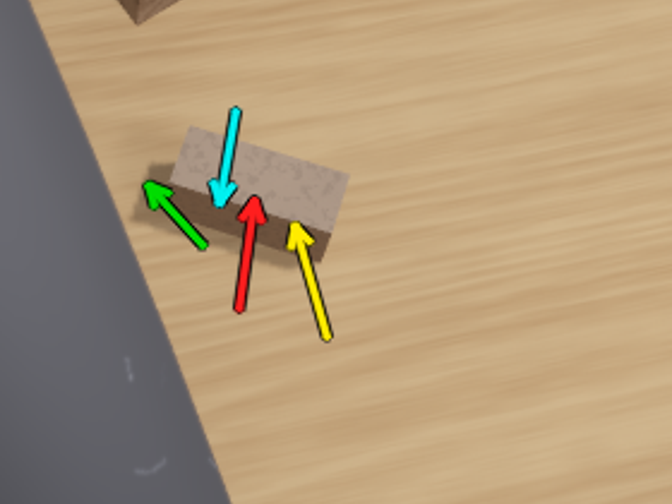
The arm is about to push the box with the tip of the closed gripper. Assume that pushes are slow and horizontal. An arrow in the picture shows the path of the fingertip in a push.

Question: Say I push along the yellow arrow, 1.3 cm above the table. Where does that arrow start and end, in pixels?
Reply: From (327, 337) to (295, 226)

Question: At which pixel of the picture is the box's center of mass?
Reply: (256, 195)

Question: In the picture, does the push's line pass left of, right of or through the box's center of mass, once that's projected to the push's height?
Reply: Right of it

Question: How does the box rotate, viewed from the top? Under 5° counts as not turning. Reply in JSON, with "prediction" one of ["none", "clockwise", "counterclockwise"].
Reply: {"prediction": "counterclockwise"}
